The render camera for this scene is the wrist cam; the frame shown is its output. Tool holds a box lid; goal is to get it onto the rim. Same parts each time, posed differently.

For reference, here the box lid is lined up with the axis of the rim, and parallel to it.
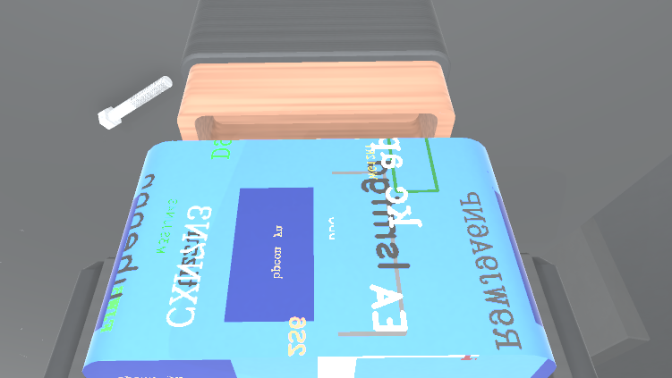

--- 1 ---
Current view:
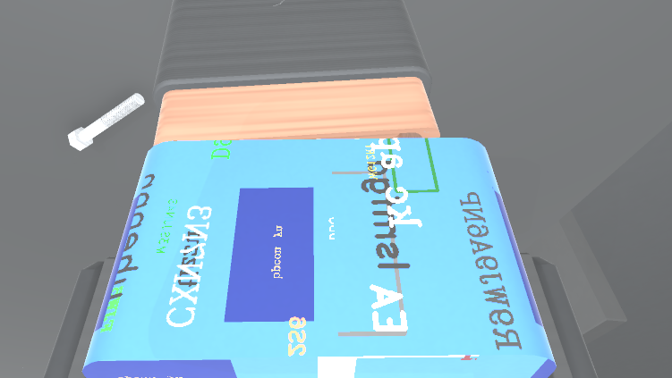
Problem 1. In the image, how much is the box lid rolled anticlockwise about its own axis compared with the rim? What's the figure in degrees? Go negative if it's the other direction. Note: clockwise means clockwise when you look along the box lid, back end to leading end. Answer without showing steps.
0
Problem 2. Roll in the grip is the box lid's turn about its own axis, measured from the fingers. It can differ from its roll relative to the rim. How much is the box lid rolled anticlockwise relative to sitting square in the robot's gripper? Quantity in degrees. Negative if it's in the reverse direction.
0
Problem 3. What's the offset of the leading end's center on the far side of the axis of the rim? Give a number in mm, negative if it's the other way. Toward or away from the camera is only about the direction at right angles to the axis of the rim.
-1
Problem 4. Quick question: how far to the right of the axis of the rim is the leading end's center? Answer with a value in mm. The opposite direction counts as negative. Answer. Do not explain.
3

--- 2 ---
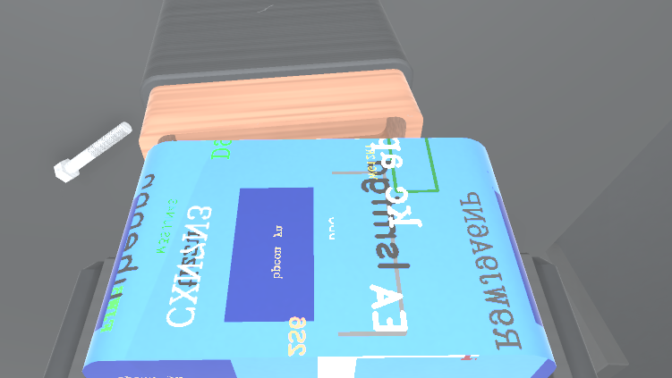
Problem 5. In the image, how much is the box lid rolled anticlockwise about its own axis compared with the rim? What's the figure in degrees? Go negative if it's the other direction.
0
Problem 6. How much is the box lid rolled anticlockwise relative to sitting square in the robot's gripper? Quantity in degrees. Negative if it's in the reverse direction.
0
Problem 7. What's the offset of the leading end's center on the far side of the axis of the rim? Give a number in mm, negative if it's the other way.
1
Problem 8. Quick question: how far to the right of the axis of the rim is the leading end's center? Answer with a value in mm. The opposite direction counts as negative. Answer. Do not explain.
5

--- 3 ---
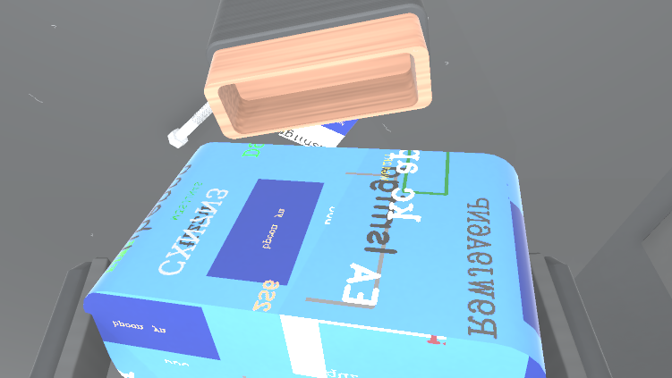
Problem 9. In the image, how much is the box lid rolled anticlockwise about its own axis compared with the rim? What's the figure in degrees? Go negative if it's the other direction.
-5
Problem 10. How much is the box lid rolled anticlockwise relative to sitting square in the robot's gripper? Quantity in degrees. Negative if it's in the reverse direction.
6
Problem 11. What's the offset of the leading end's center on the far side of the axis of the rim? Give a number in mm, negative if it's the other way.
-1
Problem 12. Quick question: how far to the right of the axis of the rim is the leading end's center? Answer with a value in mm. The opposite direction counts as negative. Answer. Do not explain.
5

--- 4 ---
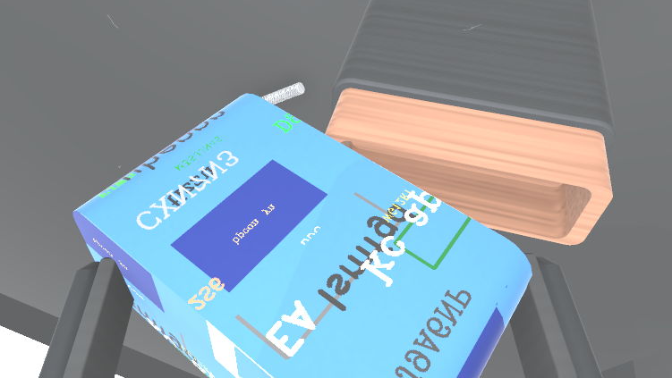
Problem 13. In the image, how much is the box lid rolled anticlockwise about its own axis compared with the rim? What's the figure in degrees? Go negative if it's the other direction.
-3
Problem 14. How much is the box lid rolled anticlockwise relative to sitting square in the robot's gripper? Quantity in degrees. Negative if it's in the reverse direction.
-5
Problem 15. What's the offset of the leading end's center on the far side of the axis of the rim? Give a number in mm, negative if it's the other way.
-3
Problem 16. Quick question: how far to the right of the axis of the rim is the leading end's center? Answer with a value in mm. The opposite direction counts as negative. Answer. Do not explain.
-14
